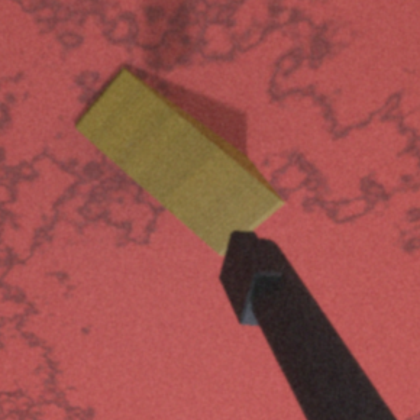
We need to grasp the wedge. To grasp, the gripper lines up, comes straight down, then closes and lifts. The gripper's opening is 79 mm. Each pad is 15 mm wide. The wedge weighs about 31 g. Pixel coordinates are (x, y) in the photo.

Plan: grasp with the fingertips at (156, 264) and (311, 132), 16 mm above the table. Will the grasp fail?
No
